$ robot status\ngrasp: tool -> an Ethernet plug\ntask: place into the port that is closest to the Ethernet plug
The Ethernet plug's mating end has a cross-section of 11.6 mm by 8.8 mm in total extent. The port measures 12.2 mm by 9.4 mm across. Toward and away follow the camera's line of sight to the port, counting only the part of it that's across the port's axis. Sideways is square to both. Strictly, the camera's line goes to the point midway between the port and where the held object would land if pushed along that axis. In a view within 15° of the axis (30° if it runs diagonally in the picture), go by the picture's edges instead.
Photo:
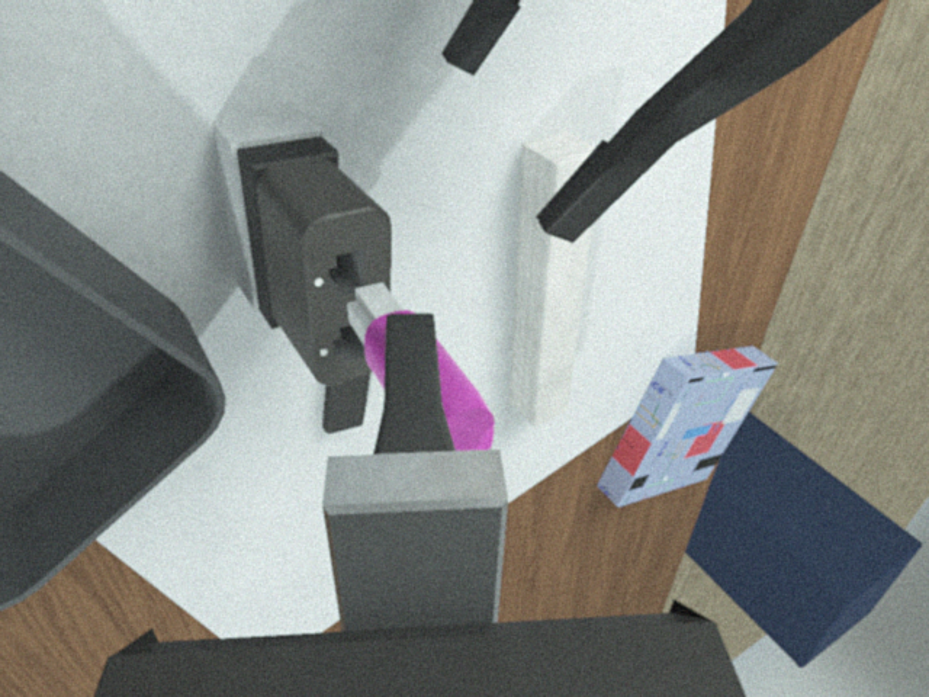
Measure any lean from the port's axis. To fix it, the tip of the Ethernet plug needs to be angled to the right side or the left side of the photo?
It needs to be angled to the left side.

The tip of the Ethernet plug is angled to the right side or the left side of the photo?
It is angled to the right side.

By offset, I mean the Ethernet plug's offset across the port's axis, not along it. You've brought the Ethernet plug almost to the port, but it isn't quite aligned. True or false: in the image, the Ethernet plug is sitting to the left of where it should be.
True

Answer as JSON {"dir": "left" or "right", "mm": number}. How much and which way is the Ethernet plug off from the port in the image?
{"dir": "left", "mm": 1.7}

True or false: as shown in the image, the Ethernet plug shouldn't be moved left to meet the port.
True

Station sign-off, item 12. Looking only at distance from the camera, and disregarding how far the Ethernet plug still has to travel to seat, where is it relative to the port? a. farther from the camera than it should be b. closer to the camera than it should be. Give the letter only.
b

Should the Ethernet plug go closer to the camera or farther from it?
Farther

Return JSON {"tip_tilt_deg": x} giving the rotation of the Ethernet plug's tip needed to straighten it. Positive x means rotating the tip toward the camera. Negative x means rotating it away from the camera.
{"tip_tilt_deg": 6}

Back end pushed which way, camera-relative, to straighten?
Away from the camera.

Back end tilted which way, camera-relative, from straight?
Toward the camera.
